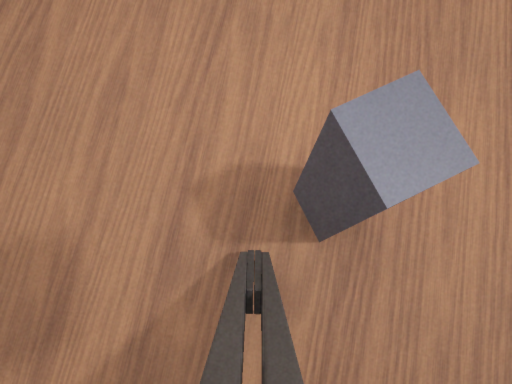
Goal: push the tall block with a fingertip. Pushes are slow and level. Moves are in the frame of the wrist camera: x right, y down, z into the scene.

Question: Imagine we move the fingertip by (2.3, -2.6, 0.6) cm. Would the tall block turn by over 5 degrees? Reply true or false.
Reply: true
